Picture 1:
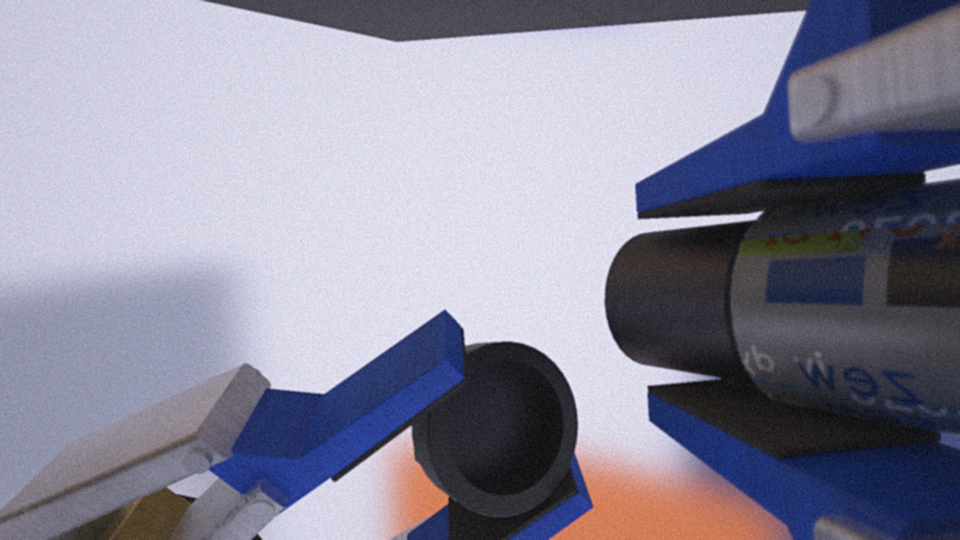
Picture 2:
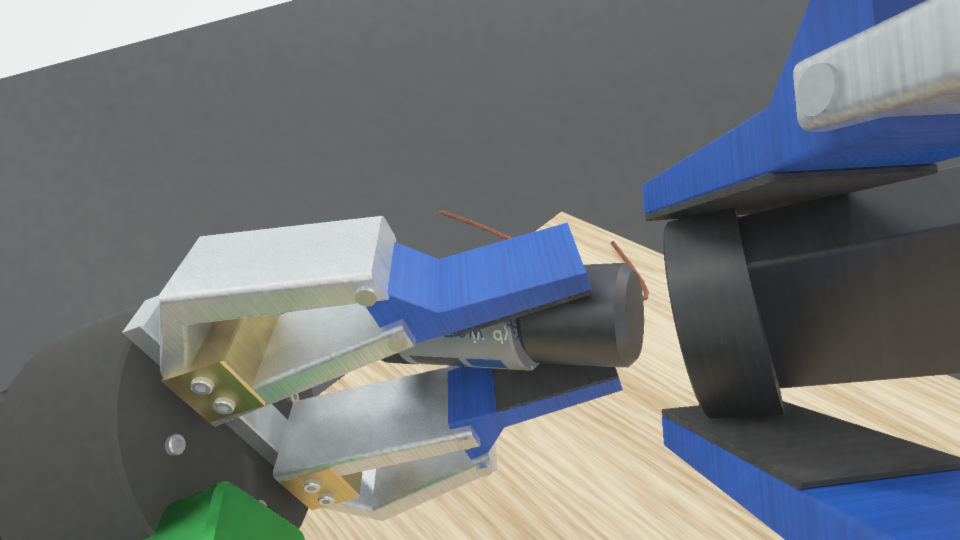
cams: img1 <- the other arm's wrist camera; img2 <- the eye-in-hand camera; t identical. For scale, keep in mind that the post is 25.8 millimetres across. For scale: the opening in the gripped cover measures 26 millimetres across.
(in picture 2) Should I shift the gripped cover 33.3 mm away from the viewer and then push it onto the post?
No. Swing the gripped cover's back end 10° toward the bottom of the picture, pivoting on its leading end. Then make that move, and slide it straight on.

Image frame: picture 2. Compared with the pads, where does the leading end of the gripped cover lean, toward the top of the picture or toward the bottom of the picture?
Down
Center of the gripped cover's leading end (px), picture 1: (508, 426)
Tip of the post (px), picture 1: (644, 298)
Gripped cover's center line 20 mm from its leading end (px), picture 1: (469, 416)
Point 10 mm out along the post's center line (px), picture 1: (607, 297)
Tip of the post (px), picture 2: (635, 314)
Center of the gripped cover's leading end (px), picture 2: (690, 317)
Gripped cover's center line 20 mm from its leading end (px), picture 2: (826, 295)
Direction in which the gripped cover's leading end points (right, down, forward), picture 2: [-0.85, 0.21, 0.48]
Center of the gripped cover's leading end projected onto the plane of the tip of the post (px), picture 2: (597, 316)
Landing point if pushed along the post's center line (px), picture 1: (561, 448)

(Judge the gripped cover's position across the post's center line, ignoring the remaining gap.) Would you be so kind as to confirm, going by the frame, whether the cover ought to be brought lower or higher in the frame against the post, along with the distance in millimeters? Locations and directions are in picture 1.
Higher, 29.6 mm

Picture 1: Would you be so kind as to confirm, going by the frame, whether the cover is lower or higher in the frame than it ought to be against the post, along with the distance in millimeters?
Lower, 29.6 mm
